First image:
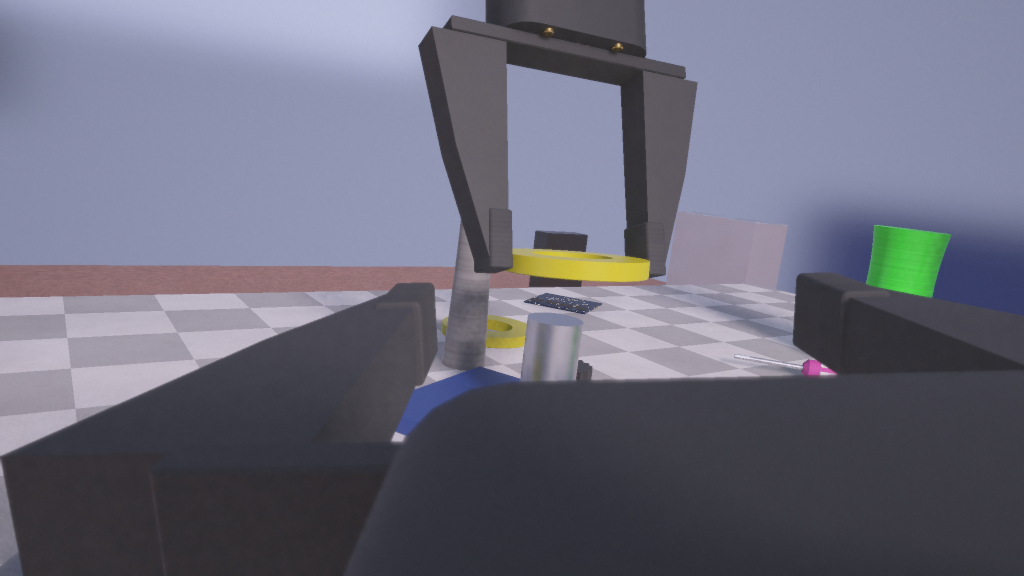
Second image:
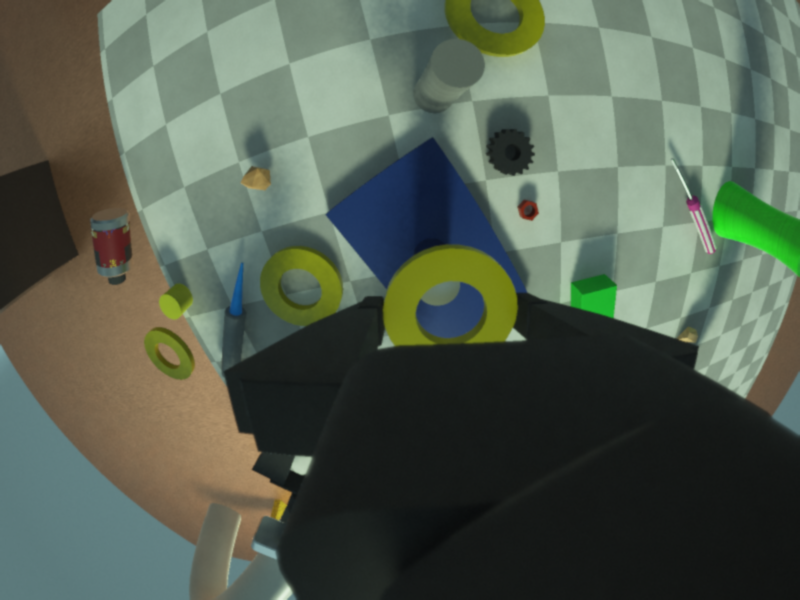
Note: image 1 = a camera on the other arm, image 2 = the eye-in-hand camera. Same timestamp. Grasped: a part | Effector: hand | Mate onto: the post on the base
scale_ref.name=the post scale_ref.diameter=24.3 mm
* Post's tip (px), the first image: [555, 319]
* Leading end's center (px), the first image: [571, 272]
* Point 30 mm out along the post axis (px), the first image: [564, 250]
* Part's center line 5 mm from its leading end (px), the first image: [572, 260]
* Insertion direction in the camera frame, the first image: [-0.11, 0.98, 0.18]
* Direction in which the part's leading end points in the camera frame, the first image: [-0.07, 0.99, 0.12]
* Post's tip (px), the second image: [438, 286]
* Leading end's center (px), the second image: [449, 308]
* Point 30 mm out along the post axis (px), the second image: [444, 315]
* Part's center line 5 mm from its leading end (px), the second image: [451, 312]
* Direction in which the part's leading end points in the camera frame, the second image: [0.02, -0.42, 0.91]
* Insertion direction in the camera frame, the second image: [0.01, -0.49, 0.87]
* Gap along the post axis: 21.0 mm
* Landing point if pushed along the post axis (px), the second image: [445, 288]
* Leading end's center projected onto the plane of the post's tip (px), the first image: [564, 319]
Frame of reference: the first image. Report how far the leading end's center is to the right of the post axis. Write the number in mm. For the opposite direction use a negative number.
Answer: 4.1
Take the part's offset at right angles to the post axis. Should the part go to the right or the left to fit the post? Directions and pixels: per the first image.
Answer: It should go to the left.
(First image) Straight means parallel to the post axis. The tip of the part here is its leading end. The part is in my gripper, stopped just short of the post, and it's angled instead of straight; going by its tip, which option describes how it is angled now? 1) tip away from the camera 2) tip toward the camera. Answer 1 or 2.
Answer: 2
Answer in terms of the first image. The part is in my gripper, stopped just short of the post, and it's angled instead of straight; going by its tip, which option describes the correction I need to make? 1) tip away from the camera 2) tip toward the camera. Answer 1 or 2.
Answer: 1
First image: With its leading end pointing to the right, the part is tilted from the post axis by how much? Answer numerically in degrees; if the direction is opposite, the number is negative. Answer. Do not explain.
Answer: 3
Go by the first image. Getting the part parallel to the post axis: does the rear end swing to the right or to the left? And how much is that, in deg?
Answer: Right, 3 deg
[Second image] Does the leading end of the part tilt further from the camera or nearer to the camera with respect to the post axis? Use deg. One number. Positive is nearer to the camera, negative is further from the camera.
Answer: -4
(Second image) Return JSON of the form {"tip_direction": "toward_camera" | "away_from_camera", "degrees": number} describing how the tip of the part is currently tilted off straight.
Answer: {"tip_direction": "away_from_camera", "degrees": 4}
